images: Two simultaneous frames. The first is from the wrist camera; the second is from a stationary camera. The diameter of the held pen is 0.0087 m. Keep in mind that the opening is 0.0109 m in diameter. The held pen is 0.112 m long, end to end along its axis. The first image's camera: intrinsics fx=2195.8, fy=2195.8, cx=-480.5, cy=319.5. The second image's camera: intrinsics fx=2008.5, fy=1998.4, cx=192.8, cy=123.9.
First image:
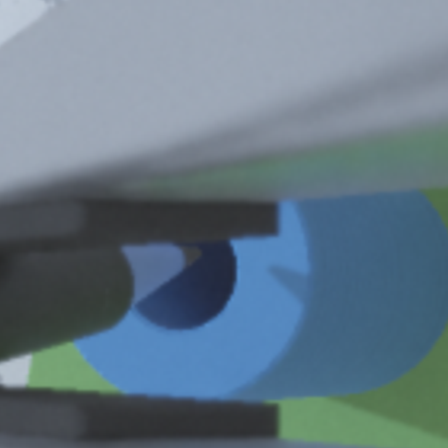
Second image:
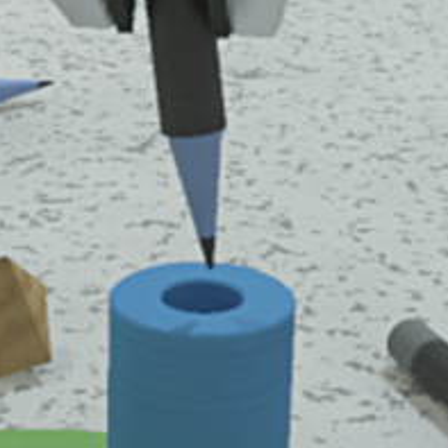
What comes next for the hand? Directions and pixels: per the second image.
Swing the held pen's rear end 8° to the right and 6° nearer to the camera, pivoting on its leading end. Move the held pen 1.0 mm to the left and 4.4 mm further from the camera. Then guide it straight in.
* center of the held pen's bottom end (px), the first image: (196, 253)
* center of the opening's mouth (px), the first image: (177, 270)
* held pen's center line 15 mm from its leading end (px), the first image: (110, 276)
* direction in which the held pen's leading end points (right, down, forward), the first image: [0.70, -0.15, 0.70]
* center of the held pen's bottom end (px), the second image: (210, 269)
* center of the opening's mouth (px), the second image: (202, 296)
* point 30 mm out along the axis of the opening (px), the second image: (208, 80)
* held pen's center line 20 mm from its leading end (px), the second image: (192, 119)
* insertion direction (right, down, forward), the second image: [-0.02, 0.95, 0.32]
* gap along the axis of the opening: 5.7 mm
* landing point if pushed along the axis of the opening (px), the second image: (209, 309)
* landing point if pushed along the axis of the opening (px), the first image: (222, 254)
